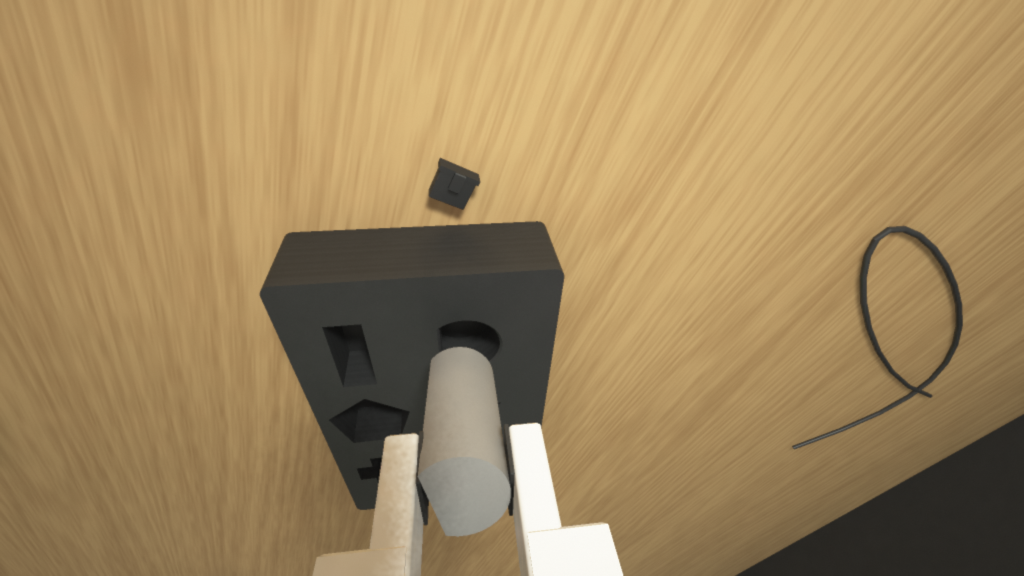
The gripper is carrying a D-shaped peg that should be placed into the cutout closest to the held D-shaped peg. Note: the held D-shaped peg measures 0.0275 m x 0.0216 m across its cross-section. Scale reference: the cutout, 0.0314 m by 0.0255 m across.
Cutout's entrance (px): (464, 348)
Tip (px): (459, 377)
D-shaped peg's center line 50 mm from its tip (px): (459, 467)
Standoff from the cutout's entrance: 15.4 mm
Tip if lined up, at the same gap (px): (466, 376)
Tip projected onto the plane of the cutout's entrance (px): (457, 349)

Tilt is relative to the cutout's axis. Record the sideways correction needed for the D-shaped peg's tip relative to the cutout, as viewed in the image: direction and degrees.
Left, 1.7°

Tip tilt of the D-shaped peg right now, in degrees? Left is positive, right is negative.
-1.7°

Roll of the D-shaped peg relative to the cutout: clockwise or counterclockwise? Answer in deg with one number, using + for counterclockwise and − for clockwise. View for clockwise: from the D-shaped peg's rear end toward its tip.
15.2

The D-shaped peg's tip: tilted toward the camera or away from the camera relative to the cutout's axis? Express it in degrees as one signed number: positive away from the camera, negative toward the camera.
20.7

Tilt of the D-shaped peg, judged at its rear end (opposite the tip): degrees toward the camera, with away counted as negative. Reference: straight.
20.7°
